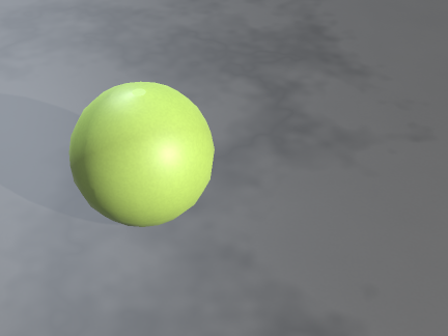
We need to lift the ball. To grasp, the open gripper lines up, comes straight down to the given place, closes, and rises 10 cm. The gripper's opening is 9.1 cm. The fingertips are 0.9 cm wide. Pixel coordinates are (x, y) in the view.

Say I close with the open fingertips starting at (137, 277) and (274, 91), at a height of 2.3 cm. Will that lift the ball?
No
